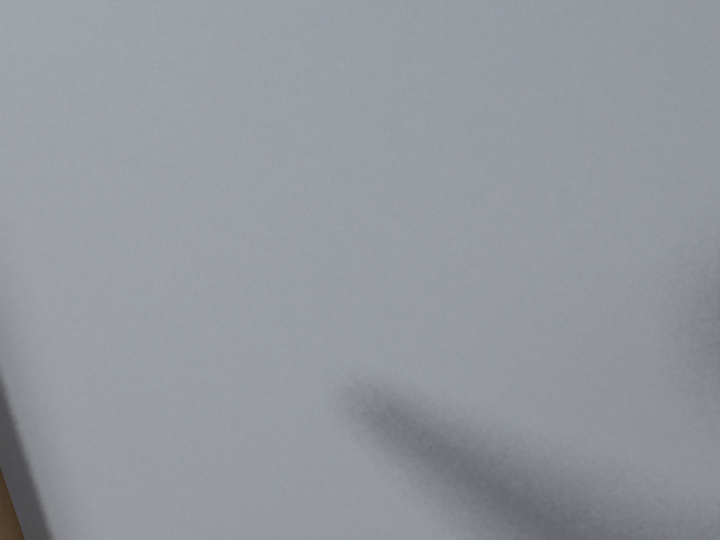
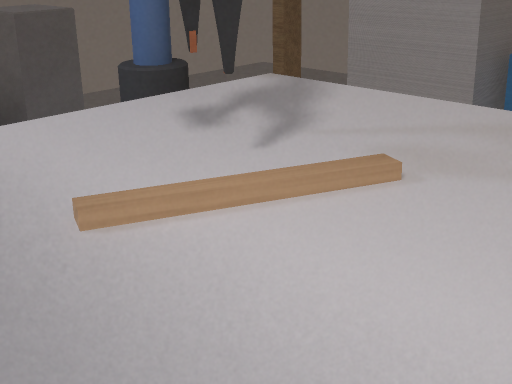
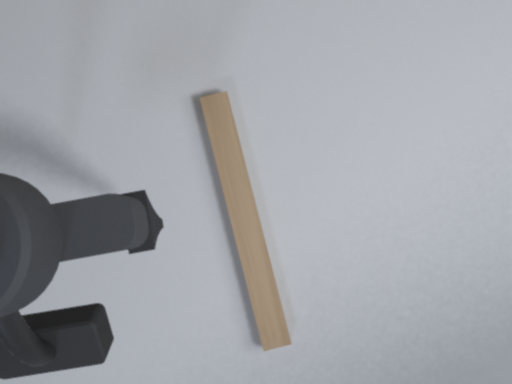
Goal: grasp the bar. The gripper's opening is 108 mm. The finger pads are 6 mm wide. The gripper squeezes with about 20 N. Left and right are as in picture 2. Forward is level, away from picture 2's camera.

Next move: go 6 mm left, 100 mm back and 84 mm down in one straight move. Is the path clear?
No
